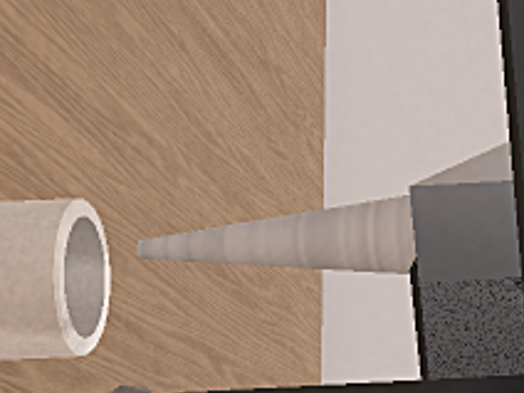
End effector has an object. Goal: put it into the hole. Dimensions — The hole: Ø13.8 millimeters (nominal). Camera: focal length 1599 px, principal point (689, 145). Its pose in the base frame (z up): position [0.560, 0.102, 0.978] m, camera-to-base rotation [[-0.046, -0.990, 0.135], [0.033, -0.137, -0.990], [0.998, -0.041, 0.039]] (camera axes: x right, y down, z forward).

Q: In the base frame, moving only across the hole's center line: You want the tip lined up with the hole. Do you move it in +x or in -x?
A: -x

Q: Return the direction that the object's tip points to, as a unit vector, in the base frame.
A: [-0.01, -0.05, -1.00]

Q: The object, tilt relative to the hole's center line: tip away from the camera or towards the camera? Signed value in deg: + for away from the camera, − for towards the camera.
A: 3.1

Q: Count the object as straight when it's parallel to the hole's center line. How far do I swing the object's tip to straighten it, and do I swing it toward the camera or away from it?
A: 3.1°, toward the camera

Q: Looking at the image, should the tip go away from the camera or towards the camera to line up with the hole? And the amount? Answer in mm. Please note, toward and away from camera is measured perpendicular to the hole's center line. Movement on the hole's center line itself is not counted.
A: towards, 3.8 mm

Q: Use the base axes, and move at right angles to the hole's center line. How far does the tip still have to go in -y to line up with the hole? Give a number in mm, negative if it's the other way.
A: -3.6

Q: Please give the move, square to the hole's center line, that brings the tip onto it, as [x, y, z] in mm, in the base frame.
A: [-3.1, 3.6, 0.0]

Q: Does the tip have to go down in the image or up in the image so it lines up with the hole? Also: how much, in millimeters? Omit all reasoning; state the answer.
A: down, 2.8 mm

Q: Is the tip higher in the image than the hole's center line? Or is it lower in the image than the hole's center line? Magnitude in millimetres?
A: higher, 2.8 mm

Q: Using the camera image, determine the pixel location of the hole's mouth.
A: (85, 276)

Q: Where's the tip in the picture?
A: (140, 249)

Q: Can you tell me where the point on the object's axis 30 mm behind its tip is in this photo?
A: (399, 235)

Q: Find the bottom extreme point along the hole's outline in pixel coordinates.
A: (86, 338)

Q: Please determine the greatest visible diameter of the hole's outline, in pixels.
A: 122 px

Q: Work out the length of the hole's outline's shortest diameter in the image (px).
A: 41 px

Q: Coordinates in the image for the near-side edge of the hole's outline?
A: (63, 278)

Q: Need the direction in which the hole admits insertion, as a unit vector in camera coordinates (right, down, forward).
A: [-1.00, 0.04, -0.04]

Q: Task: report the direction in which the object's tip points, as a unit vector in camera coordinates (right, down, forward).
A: [-1.00, 0.06, 0.01]

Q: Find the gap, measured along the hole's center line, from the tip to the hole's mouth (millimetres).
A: 5.1 mm

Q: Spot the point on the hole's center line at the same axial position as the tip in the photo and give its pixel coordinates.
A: (130, 274)

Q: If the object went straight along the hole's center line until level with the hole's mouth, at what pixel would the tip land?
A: (96, 251)

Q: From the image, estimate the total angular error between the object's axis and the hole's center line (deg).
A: 3.2°
